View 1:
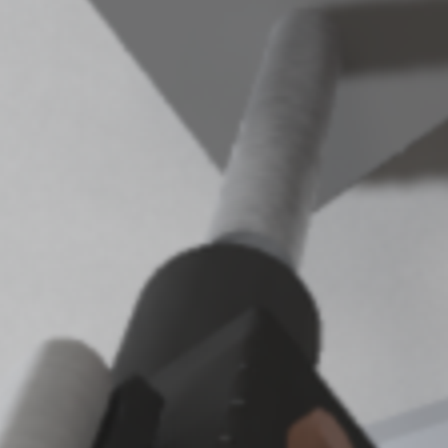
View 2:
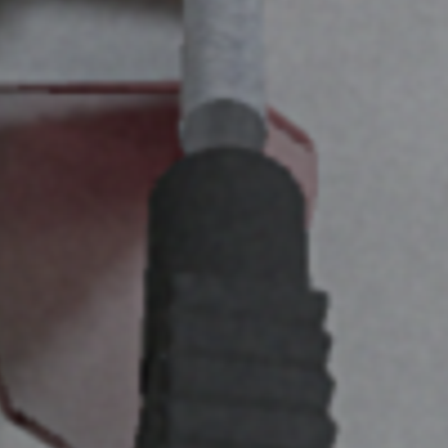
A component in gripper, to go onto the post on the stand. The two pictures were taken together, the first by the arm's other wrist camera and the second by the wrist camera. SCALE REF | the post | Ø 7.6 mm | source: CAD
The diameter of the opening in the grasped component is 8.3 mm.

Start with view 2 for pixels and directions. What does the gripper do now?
It's lined up and straight, so slide it straight on.
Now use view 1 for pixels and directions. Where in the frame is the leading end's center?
x=227, y=332
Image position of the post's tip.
x=245, y=279
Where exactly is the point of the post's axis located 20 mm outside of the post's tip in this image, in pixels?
x=216, y=388
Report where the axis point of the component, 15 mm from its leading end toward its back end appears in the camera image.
x=203, y=421
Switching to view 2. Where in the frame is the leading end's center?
x=227, y=209
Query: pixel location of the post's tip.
x=223, y=135
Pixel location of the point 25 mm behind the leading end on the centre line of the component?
x=227, y=414
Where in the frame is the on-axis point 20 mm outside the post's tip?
x=223, y=280
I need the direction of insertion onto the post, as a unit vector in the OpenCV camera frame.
[0.00, -0.51, 0.86]
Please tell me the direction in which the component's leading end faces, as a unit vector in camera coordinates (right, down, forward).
[0.00, -0.50, 0.86]
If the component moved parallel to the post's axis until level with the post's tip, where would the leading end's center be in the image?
x=226, y=135
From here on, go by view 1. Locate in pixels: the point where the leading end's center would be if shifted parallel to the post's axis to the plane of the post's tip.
x=242, y=277
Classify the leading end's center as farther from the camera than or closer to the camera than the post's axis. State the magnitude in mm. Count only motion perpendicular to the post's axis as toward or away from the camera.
0 mm
